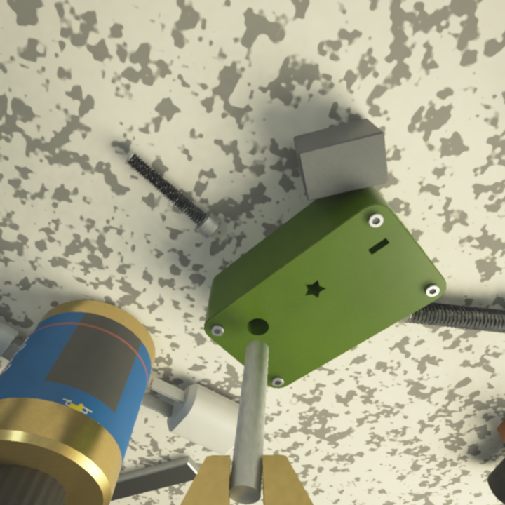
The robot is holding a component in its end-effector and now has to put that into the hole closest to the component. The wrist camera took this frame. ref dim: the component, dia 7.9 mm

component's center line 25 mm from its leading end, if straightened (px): [257, 407]
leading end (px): [257, 348]
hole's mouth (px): [257, 327]
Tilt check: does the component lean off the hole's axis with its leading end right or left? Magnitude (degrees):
3 deg right
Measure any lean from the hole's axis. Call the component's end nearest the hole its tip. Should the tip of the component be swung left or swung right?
It should be swung left.
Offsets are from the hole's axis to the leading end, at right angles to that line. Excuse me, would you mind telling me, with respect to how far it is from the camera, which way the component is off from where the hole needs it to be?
Too far from the camera
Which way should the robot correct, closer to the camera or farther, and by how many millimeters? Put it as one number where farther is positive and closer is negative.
-2.7 mm
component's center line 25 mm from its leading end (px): [252, 407]
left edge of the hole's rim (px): [246, 326]
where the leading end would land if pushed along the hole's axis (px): [257, 332]
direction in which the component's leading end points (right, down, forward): [0.09, -0.49, 0.87]
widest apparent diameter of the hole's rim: 22 px
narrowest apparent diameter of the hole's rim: 17 px
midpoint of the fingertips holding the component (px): [246, 461]
